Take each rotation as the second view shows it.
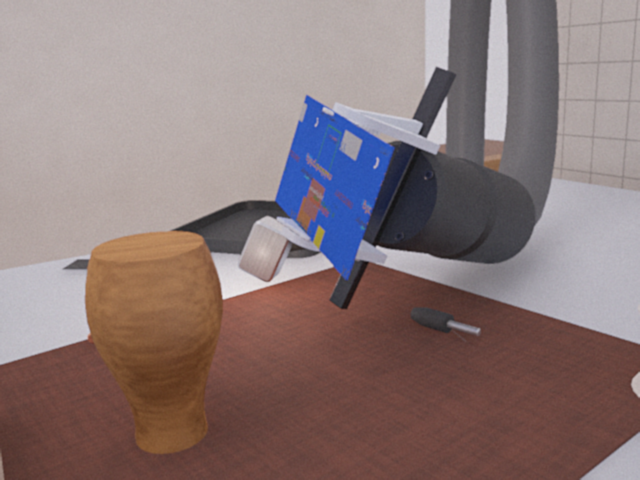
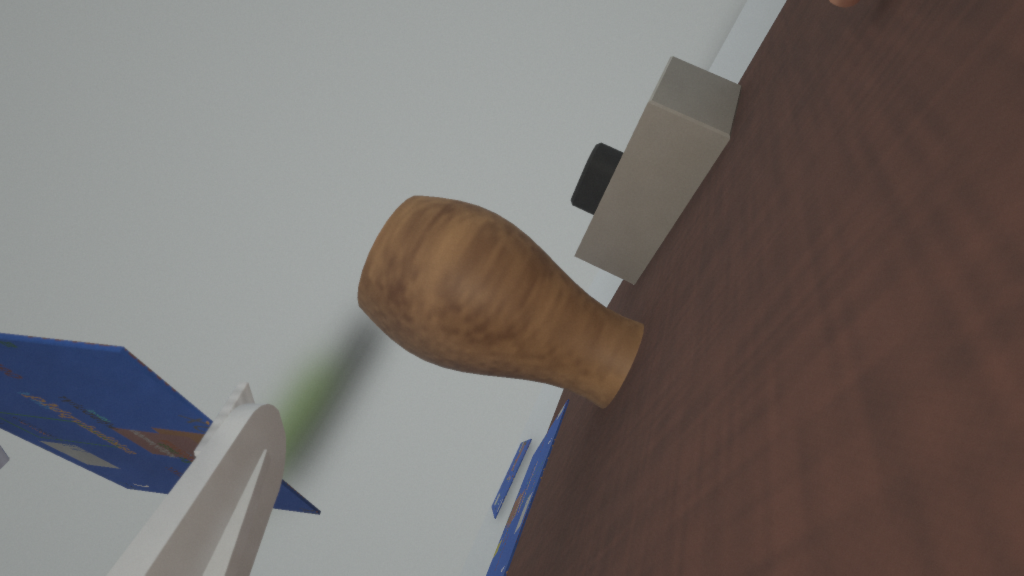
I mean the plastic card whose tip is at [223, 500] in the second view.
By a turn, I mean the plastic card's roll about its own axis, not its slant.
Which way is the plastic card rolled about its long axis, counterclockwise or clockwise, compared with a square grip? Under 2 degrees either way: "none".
Clockwise
